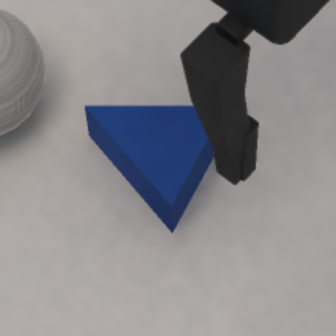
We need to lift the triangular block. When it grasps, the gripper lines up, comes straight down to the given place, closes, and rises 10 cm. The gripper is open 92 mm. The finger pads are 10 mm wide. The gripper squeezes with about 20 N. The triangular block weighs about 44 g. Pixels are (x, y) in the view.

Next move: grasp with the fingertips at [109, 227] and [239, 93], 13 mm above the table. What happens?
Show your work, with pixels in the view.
Way in: clear.
The fingers overlap it by 16 mm from their tips.
Width at the pads: 52 mm
Once gripped, the pads press on it about 25° from head-on.
Weight: about 44 g
Center of mass: [161, 153], 9 mm horizontally from the middle of where it's gripped
The pads can hold that.
Answer: It's held firmly, and lifts cleanly.
